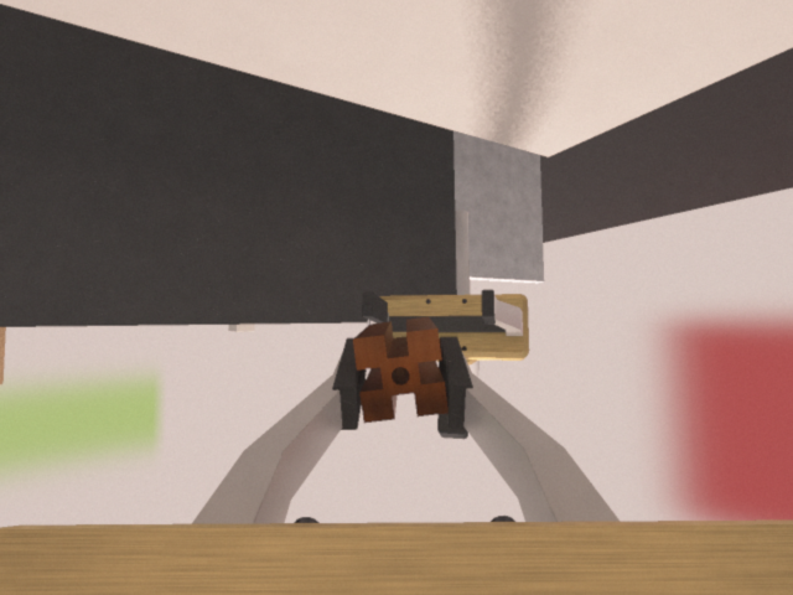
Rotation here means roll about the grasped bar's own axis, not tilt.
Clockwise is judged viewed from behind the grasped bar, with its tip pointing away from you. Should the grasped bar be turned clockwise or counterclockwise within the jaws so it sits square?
clockwise
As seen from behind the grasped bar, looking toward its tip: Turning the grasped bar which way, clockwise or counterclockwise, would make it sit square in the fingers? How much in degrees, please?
clockwise, 7°
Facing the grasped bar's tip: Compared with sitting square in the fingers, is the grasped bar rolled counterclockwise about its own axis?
no
